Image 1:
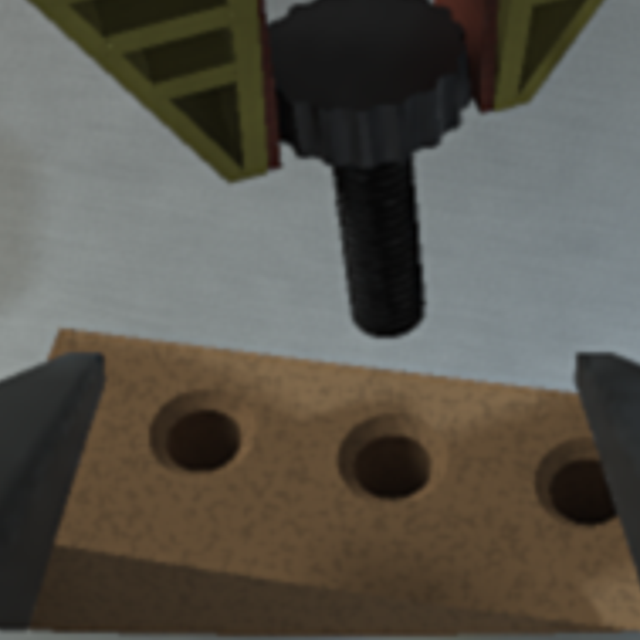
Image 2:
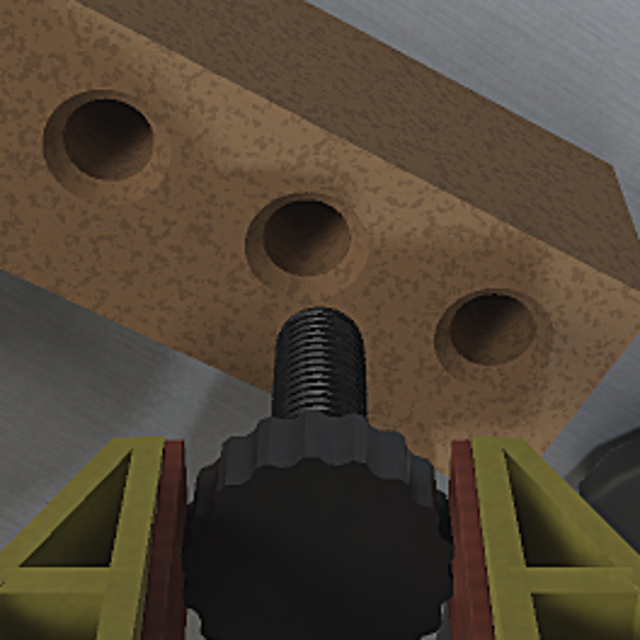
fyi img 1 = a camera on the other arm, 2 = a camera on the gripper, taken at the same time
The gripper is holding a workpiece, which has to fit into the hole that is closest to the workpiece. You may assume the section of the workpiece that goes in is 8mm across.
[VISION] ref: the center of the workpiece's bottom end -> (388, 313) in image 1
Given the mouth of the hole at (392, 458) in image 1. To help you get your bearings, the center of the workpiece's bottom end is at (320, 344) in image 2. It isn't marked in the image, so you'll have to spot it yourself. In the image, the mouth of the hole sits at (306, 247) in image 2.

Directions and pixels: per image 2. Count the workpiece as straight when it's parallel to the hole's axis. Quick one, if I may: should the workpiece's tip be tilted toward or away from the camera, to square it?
Toward

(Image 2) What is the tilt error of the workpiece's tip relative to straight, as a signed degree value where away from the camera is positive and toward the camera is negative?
+6°

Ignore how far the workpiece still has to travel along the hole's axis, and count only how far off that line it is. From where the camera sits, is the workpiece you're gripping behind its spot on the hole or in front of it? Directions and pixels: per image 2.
In front
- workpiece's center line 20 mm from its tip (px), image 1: (373, 167)
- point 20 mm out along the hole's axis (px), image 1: (385, 351)
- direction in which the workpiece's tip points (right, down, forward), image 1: [0.10, 0.71, 0.70]
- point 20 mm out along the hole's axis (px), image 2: (304, 355)
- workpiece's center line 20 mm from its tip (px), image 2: (318, 465)
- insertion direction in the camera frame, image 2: [0.00, -0.48, 0.88]
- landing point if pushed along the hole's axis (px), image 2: (320, 223)
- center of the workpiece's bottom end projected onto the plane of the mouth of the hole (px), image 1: (396, 435)
